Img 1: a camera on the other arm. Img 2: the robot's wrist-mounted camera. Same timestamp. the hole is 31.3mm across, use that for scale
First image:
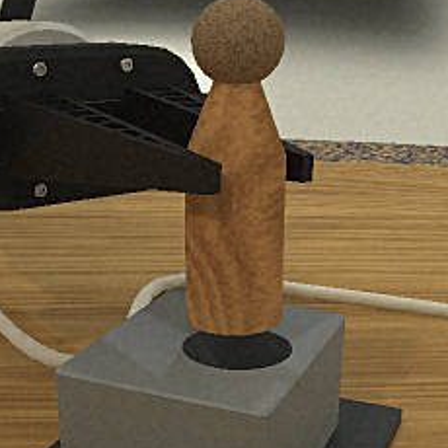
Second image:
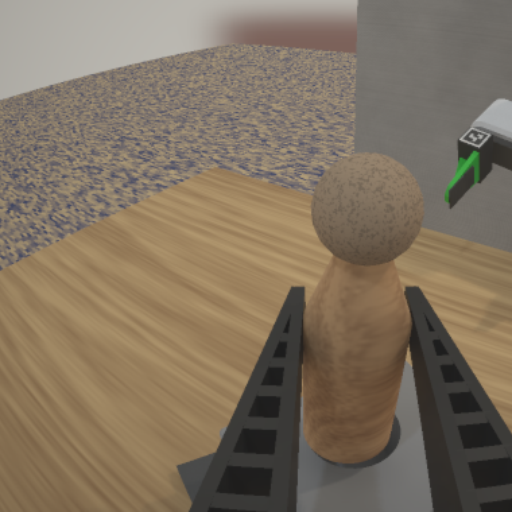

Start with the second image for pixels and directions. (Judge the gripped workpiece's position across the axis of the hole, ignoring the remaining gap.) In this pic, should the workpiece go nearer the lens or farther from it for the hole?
Farther

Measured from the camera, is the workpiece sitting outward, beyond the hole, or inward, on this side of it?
Inward

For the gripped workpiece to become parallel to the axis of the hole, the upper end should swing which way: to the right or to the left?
Left

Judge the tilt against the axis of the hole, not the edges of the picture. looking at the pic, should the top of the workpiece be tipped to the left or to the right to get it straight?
left

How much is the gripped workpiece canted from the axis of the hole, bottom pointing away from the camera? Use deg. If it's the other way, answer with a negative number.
0

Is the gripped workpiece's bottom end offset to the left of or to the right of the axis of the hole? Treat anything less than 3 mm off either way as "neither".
neither

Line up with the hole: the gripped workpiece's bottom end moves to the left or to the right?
Right

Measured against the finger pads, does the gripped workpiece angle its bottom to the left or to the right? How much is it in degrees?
2° left
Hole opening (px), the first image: [237, 347]
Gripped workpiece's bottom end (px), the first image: [234, 317]
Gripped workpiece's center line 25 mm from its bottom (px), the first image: [234, 233]
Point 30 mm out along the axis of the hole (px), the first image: [240, 244]
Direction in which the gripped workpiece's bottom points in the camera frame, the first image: [-0.06, 0.92, 0.39]
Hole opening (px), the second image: [353, 429]
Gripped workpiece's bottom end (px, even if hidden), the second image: [346, 428]
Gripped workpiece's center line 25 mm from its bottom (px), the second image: [352, 376]
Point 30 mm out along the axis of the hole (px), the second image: [356, 369]
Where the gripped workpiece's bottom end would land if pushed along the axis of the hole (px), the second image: [346, 440]
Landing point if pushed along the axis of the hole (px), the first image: [233, 339]
